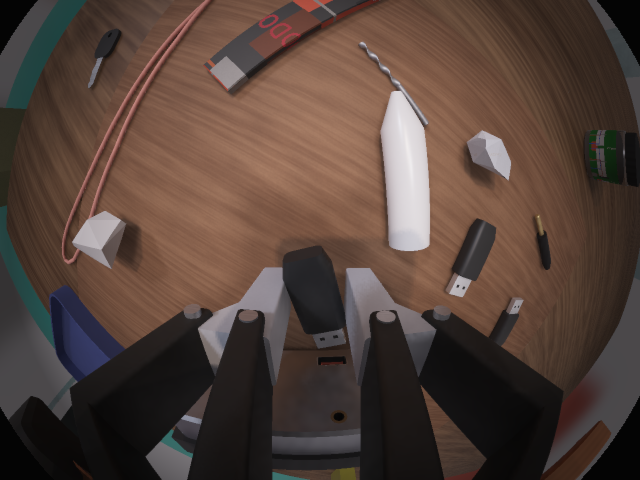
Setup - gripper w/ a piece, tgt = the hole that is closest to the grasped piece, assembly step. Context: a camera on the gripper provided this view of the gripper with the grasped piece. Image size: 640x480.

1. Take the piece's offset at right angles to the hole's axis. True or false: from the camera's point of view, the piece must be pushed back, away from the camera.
False
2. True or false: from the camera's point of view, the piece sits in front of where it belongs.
False
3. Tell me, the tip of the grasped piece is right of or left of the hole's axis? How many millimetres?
0.6 mm left
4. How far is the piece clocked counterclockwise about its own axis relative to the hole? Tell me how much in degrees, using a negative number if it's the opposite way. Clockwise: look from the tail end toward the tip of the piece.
-2.2
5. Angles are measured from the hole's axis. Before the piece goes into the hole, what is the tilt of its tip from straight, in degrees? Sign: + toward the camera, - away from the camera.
-7.6°
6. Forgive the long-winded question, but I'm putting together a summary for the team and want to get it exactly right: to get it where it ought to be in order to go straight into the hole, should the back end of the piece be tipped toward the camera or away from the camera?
Away
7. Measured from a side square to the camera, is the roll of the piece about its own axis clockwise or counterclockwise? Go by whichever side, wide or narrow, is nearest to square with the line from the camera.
Clockwise
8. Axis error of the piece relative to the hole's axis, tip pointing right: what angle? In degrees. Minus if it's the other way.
14.0
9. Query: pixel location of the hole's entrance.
(332, 360)
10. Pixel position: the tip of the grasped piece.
(331, 342)
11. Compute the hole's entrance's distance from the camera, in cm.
10.5 cm
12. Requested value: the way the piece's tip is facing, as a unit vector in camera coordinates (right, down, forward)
[0.25, 0.91, 0.34]
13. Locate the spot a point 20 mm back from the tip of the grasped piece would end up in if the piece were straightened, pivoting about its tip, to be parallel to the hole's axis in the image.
(333, 304)
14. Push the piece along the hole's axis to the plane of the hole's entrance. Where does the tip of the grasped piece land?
(330, 358)
